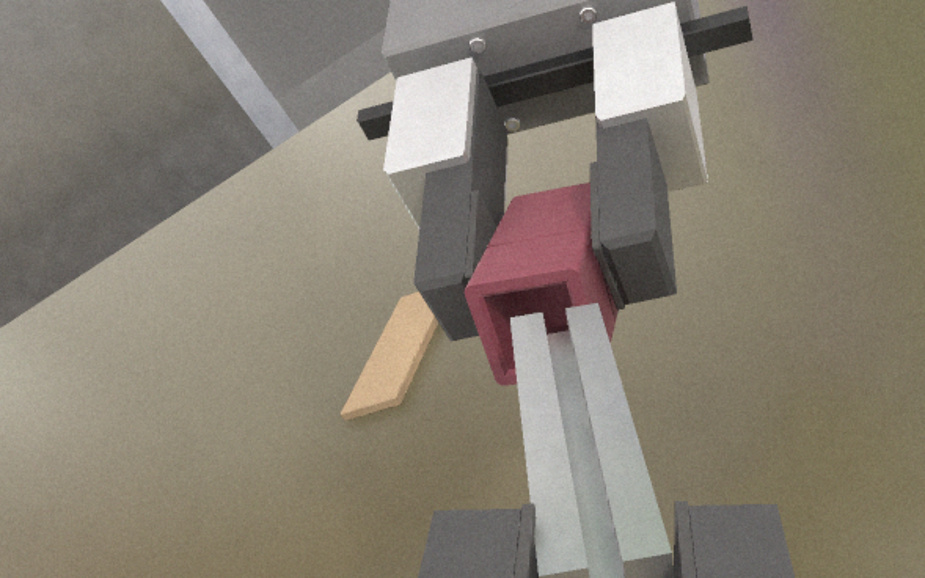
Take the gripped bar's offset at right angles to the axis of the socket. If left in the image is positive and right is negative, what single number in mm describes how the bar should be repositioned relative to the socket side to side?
+7.0 mm
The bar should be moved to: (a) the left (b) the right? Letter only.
a
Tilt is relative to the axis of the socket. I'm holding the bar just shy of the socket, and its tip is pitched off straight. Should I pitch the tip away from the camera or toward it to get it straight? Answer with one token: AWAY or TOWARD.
TOWARD
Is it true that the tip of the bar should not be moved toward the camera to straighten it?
No
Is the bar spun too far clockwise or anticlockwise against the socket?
clockwise
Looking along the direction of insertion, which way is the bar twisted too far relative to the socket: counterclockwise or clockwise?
clockwise
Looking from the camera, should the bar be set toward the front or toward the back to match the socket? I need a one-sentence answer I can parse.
It should be set toward the back.
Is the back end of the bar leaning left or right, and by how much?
Right, 12.7°
